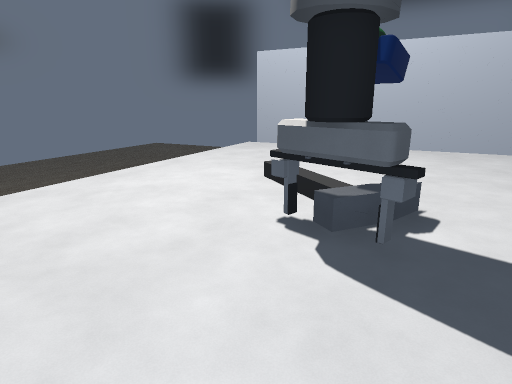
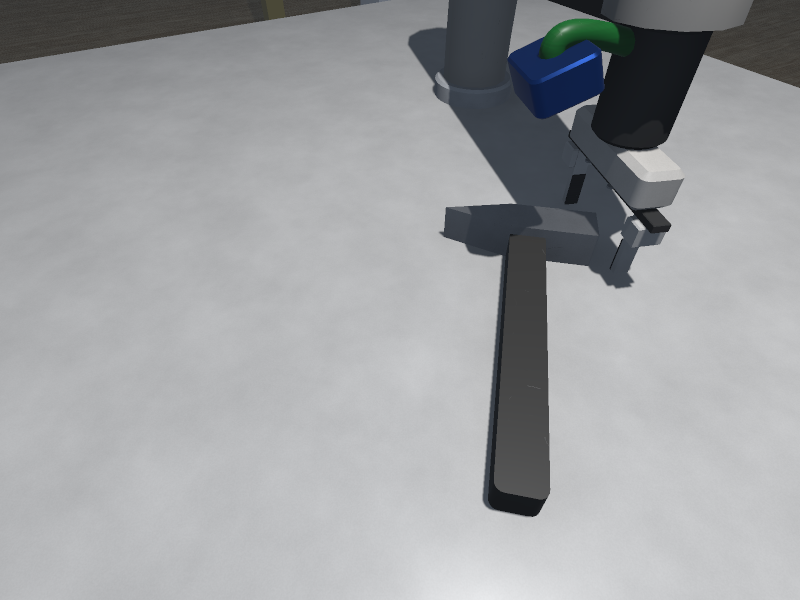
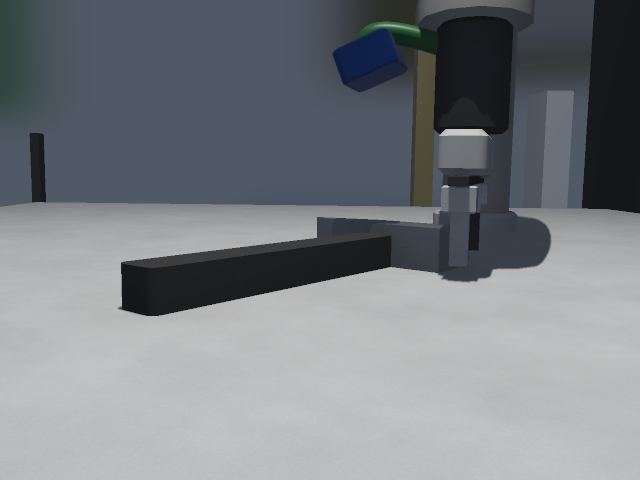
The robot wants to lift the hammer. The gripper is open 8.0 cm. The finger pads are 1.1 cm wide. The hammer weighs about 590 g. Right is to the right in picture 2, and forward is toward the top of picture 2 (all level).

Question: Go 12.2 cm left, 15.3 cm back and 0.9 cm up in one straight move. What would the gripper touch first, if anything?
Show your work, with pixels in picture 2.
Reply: Path of the gripper's tip: [591, 233] to [449, 398]
Height above the table: 0.7 cm to 1.6 cm
After 4.3 cm, a finger hits the hammer at [546, 207].
Answer: The hammer
